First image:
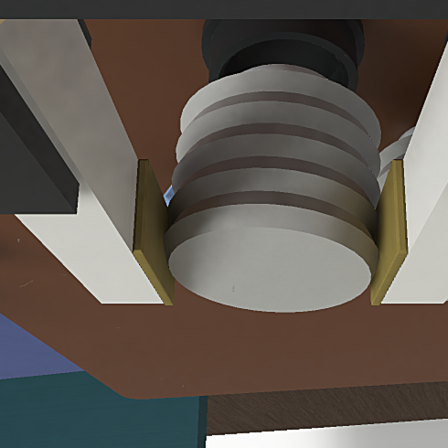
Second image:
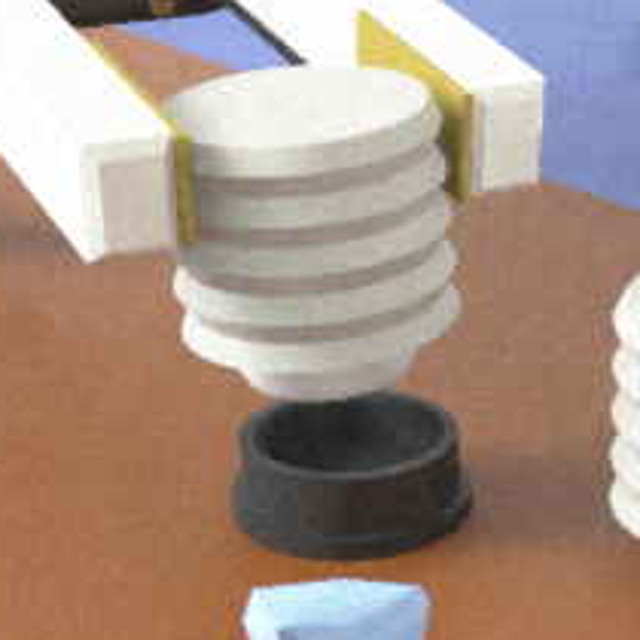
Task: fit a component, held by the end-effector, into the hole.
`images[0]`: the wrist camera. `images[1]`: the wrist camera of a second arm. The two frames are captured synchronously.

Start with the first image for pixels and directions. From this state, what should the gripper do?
Swing the component's back end 4.2 degrees right, pivoting on its tip. Shift the component 5.3 mm away from the camera. Then slide it straight in.
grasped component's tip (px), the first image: (282, 103)
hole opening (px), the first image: (283, 84)
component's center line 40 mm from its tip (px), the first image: (270, 268)
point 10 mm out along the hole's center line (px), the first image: (283, 120)
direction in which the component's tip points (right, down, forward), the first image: [0.06, -0.90, 0.43]
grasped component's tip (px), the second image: (329, 364)
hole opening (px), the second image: (349, 431)
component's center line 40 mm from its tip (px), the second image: (293, 112)
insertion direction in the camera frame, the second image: [-0.03, 0.86, 0.51]
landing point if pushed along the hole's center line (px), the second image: (333, 419)
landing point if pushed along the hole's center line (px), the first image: (282, 69)
